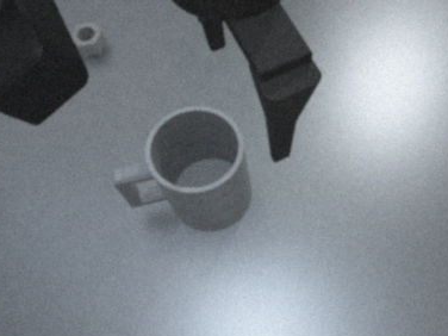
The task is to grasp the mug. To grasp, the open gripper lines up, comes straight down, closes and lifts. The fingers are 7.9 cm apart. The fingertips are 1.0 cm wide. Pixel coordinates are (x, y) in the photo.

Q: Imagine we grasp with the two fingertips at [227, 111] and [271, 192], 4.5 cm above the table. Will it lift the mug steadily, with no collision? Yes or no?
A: No
